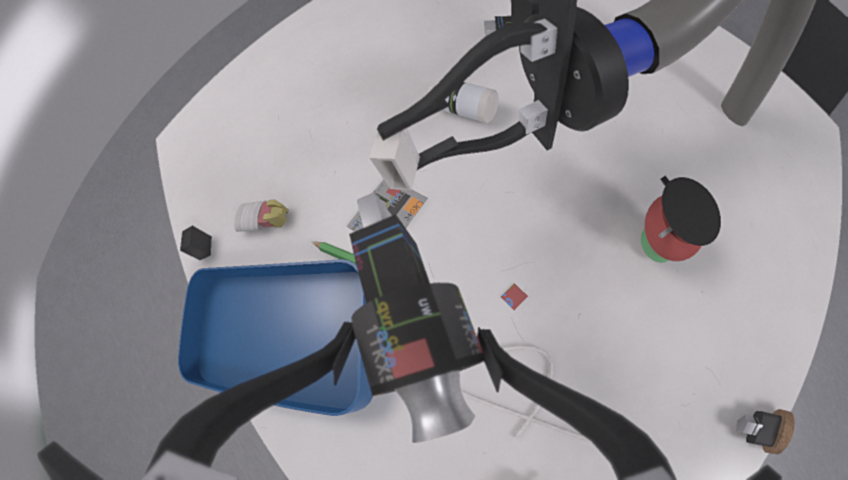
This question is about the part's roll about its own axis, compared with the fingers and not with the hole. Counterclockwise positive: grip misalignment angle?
+18°

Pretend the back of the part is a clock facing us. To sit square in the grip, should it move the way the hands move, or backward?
It should move the way the hands move, 18°.

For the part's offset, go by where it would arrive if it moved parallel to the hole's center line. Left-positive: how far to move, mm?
-3 mm

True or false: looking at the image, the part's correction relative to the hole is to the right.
True

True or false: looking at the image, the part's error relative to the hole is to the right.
False

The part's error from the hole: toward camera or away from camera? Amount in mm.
Toward camera, 12 mm.

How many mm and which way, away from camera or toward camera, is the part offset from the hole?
12 mm toward the camera.

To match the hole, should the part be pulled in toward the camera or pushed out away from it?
Pushed out

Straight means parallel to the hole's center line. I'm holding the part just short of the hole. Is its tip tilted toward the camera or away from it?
Away from the camera.

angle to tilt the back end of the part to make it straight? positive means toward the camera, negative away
-18°

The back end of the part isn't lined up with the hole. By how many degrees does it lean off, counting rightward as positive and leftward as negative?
+25°

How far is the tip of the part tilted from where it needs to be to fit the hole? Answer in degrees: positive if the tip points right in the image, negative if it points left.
-25°

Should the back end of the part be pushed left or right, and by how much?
Left, 25°
